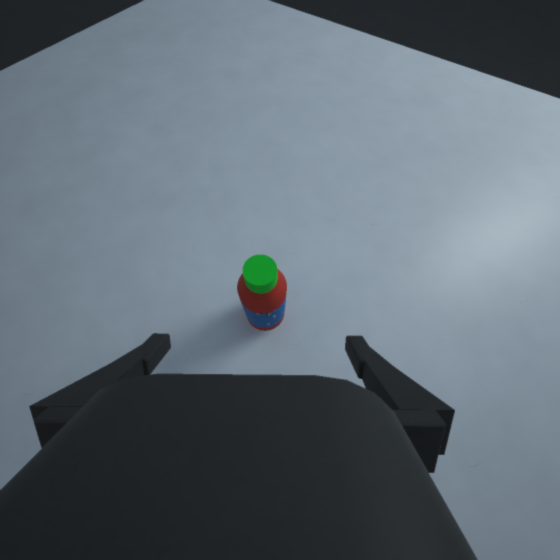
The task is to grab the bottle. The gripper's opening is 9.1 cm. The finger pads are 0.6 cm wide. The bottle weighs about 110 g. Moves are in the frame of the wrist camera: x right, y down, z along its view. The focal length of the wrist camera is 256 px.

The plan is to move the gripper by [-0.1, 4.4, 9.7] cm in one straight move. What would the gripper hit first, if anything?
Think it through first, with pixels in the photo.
Path of the gripper's tip: [258, 341] to [265, 364]
Height above the table: 16.1 cm to 5.5 cm
Nothing is in the way.
Answer: Nothing

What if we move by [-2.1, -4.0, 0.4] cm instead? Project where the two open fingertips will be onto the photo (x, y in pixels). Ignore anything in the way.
[135, 264] and [304, 266]

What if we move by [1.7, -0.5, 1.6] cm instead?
[211, 326] and [366, 328]
